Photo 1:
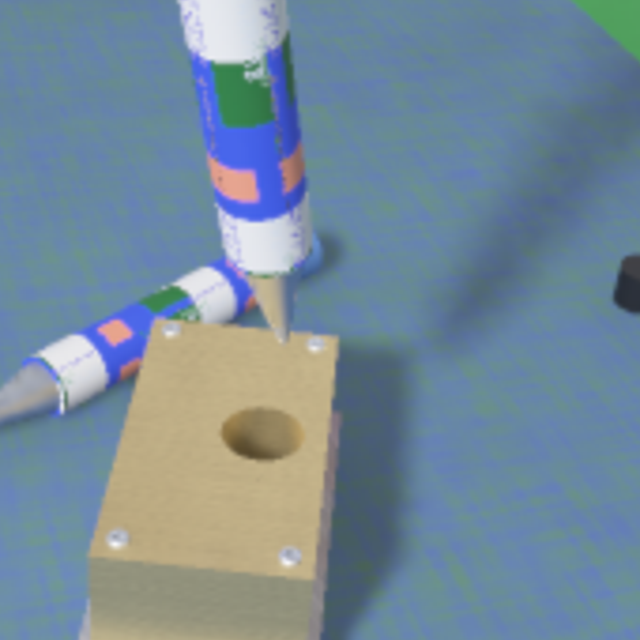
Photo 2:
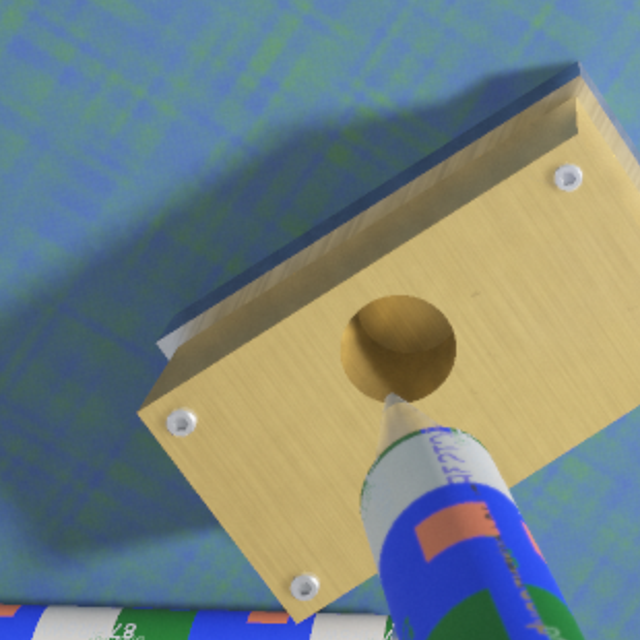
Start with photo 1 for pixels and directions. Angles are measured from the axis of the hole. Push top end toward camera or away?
away
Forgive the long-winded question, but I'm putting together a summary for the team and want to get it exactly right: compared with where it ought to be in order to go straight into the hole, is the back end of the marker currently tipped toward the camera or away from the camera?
Toward
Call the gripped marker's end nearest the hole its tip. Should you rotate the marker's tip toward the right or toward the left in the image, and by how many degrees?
Toward the left, 9°
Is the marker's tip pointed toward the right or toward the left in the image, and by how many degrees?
Toward the right, 9°
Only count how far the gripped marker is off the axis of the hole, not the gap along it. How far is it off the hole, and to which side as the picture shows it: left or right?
3.3 mm to the right
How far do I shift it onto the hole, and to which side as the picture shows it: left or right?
3.3 mm to the left
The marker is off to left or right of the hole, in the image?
Right
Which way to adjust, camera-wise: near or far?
Far.
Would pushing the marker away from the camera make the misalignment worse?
No
